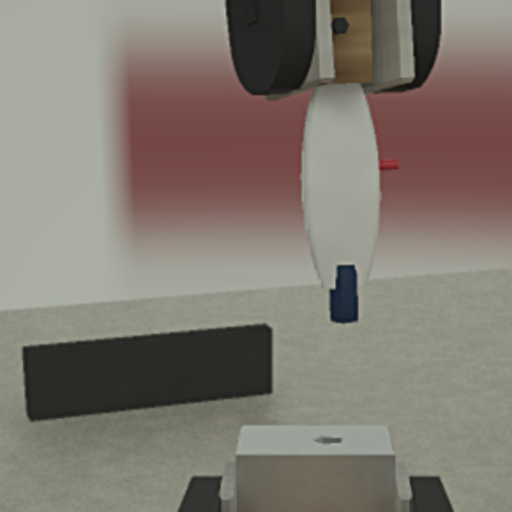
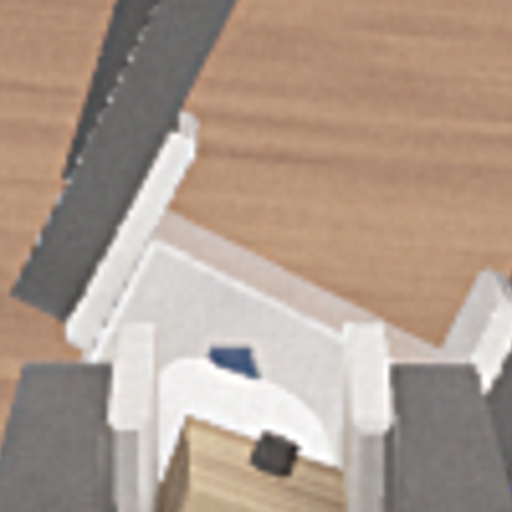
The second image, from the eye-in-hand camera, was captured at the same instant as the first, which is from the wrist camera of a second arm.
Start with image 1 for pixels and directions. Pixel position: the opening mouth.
(328, 439)
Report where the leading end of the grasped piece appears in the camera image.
(345, 321)
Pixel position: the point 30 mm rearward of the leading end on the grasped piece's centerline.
(337, 81)
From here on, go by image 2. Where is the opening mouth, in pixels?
(235, 390)
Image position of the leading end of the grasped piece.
(229, 372)
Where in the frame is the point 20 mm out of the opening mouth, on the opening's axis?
(233, 454)
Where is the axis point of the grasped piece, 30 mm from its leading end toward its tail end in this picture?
(245, 491)
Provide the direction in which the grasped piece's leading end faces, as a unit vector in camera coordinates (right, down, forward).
[-0.03, -0.14, 0.99]
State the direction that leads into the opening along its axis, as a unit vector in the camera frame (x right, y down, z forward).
[0.00, -0.12, 0.99]
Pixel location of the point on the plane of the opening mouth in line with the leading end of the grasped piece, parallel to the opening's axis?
(231, 324)
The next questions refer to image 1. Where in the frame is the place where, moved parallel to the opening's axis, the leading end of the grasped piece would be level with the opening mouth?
(344, 446)
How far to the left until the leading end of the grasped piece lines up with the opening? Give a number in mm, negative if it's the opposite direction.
2.1
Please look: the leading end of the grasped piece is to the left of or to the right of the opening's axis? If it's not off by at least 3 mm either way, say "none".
none
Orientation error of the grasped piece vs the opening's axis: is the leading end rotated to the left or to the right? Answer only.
Right
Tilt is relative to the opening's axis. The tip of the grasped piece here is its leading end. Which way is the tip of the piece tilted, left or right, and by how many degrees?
Right, 2.1 degrees
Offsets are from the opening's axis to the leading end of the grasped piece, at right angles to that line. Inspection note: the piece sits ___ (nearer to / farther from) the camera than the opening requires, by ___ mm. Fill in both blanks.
Nearer to, 3.5 mm
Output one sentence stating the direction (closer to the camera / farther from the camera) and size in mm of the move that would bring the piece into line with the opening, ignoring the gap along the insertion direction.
Move it 3.5 mm farther from the camera.
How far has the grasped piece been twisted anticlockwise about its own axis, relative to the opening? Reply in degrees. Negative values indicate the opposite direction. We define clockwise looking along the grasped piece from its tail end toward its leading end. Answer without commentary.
7.1
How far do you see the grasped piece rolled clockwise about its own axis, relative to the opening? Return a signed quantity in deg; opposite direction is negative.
-7.1
